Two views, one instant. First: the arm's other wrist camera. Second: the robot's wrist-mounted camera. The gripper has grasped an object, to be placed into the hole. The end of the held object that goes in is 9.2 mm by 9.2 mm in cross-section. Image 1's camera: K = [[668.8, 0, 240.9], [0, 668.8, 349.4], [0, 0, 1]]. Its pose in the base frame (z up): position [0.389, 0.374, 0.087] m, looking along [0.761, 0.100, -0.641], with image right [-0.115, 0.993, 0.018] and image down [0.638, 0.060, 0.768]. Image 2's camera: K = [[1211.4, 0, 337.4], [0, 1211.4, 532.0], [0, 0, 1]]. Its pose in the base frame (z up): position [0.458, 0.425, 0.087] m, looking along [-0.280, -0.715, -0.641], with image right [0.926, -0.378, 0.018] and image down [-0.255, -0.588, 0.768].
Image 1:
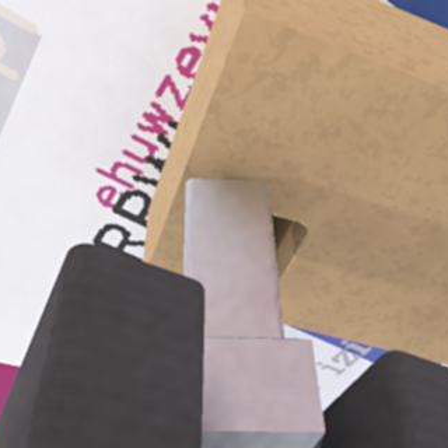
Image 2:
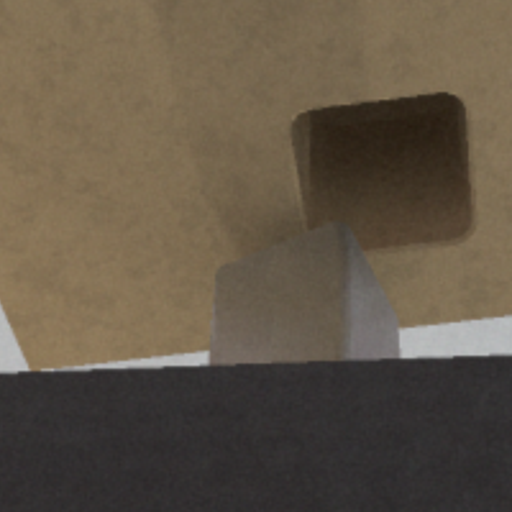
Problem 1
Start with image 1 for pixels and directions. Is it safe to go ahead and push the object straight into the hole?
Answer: Not yet. Twist the object 17 deg clockwise, as seen from its back end. Move the object 4 mm right and 8 mm farther from the camera. Then guide it straight in.
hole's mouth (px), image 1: (256, 246)
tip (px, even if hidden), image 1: (225, 210)
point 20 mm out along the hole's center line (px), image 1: (262, 372)
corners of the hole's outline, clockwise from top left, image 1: (231, 203), (311, 227), (277, 284), (203, 265)
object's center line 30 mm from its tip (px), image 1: (233, 432)
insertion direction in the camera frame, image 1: [-0.02, -0.77, 0.64]
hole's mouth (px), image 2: (384, 180)
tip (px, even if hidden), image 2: (308, 294)
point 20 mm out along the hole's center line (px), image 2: (401, 410)
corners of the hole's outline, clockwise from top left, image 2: (286, 115), (465, 91), (474, 239), (313, 259)
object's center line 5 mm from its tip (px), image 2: (308, 344)
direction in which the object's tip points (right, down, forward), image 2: [-0.02, -0.75, 0.66]
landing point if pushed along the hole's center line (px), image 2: (308, 272)
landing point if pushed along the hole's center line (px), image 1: (225, 198)

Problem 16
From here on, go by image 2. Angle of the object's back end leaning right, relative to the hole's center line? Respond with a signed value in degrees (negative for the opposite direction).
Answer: 0
